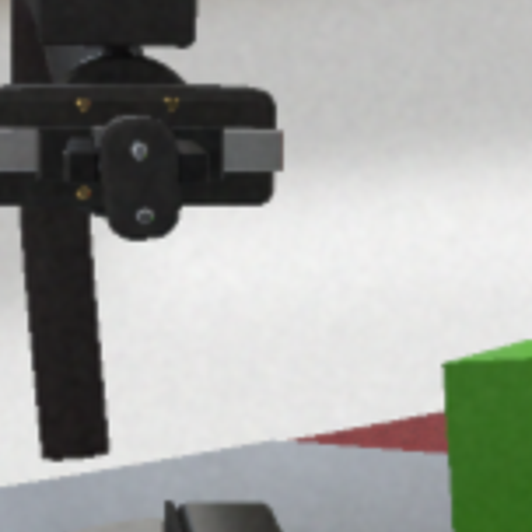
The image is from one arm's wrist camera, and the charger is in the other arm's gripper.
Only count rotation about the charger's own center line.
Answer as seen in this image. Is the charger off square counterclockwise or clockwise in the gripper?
counterclockwise
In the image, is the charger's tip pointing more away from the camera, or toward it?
toward
